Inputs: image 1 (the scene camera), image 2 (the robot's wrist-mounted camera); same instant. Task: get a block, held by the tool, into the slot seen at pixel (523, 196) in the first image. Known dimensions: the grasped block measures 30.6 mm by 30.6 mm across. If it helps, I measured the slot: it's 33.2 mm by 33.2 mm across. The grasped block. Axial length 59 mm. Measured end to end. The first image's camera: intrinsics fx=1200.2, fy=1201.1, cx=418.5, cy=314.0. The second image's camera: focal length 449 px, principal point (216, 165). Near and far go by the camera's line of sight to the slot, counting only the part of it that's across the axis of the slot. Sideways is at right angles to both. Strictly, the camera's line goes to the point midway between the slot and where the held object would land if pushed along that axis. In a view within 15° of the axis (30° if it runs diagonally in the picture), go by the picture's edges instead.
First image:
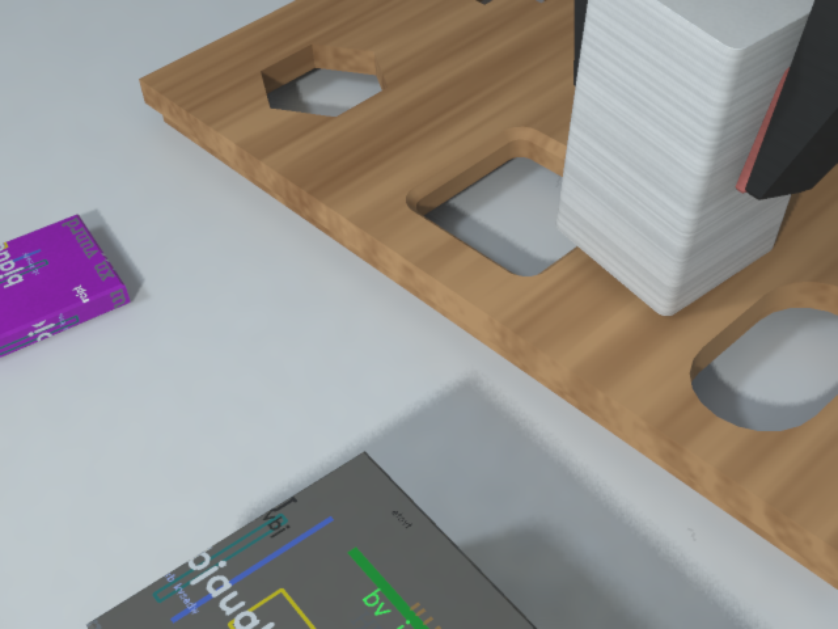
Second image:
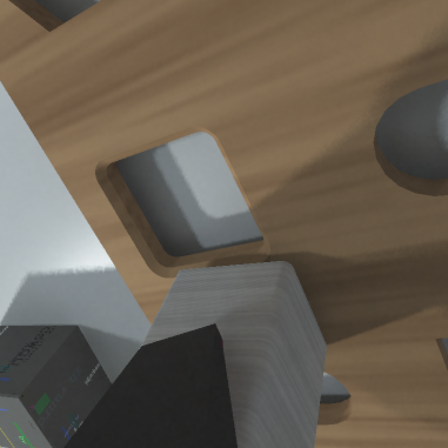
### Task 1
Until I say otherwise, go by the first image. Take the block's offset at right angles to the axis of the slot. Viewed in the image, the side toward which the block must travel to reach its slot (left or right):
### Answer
Left

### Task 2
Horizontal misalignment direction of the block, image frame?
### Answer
right

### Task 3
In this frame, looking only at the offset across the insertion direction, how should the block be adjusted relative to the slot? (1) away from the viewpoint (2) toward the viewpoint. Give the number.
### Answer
1

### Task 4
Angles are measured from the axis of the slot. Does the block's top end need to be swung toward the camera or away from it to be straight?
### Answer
The top end needs to be swung away from the camera.

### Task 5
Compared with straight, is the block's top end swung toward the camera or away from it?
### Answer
The top end is swung toward the camera.

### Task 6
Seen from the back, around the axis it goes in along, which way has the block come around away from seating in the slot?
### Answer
Clockwise

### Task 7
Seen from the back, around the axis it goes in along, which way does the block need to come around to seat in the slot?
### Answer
Counterclockwise
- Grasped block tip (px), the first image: (663, 235)
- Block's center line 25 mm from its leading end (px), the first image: (688, 135)
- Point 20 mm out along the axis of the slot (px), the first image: (524, 115)
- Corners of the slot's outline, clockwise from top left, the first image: (408, 199), (519, 128), (639, 193), (527, 274)
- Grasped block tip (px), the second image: (251, 309)
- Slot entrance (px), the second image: (179, 210)
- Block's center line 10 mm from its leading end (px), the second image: (241, 343)
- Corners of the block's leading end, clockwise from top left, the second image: (175, 269), (290, 259), (329, 350), (221, 349)
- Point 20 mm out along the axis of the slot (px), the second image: (139, 261)
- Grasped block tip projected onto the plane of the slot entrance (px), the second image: (254, 302)
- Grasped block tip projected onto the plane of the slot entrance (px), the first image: (662, 245)

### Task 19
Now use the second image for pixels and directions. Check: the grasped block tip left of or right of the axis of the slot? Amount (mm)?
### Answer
27.5 mm right

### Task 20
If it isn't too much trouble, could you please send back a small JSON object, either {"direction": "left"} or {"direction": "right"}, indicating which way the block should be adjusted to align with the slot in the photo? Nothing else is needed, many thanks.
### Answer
{"direction": "left"}
